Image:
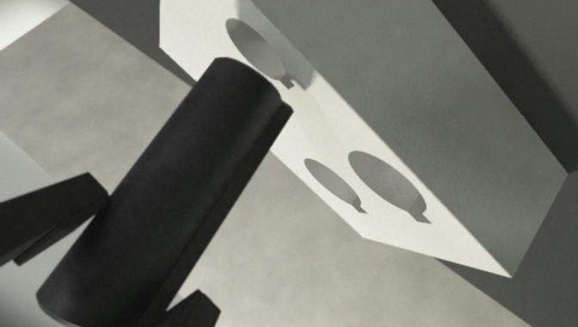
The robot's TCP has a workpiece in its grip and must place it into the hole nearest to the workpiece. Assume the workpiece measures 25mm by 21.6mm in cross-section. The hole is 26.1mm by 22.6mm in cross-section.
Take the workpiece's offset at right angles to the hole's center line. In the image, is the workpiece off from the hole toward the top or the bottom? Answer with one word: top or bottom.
bottom
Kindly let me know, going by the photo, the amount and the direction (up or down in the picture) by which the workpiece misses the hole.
Down, 5.0 mm
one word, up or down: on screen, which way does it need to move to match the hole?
up
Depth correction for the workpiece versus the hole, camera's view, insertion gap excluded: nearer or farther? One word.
farther
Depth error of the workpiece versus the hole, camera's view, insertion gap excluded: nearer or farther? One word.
nearer
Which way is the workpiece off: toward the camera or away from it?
Toward the camera, 5.4 mm.
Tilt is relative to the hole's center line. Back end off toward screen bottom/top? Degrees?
Toward screen bottom, 10°
